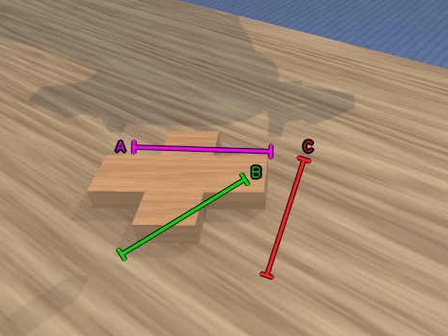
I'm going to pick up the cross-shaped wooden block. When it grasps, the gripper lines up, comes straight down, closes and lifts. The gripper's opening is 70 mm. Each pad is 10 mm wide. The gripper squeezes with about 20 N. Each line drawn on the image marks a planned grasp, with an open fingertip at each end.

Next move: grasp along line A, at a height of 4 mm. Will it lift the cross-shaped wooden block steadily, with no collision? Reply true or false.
true
